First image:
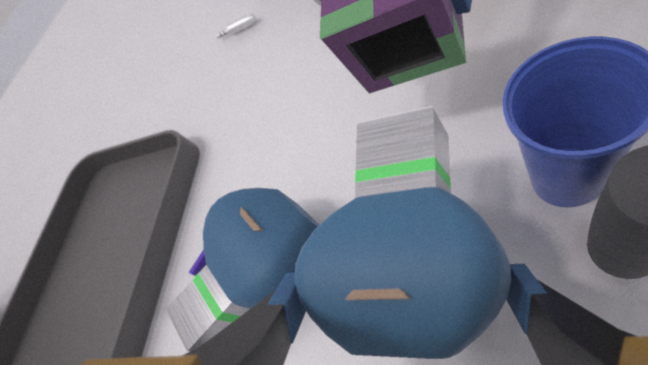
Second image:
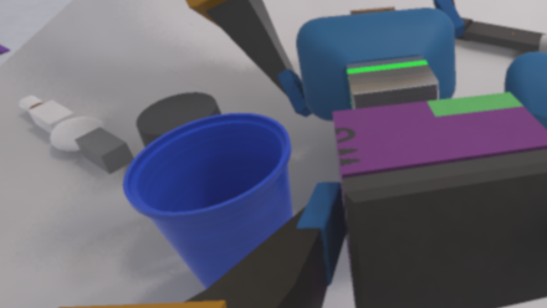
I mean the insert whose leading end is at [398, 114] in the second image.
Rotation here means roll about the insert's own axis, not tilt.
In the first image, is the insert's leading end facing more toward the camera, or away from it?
Away
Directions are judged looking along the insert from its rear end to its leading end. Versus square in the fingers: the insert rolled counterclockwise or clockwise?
Counterclockwise
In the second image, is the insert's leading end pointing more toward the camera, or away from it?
Toward
